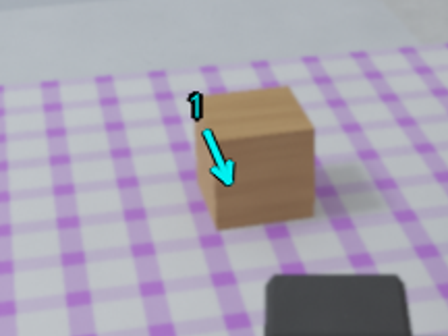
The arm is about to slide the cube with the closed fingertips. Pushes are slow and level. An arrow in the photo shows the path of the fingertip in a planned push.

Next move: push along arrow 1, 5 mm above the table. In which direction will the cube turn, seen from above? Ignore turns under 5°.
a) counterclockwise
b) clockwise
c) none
a
